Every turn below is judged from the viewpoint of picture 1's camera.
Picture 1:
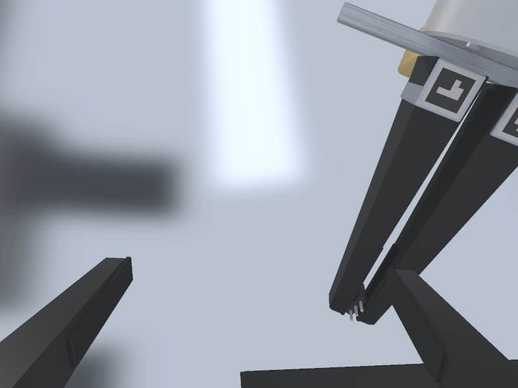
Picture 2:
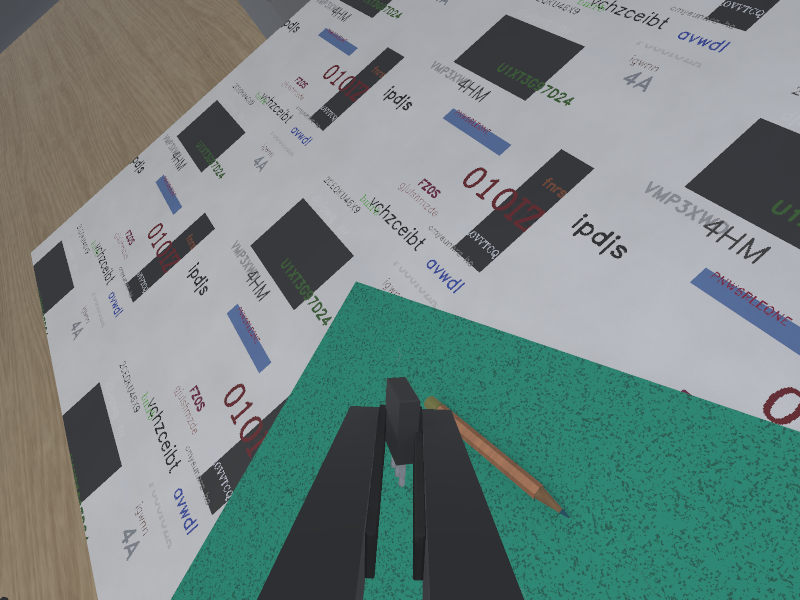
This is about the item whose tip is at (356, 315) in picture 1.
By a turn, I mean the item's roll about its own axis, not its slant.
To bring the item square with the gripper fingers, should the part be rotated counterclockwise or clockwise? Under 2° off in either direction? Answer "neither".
Counterclockwise
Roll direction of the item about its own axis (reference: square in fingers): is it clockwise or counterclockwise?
Clockwise
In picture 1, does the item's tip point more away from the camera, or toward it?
Toward
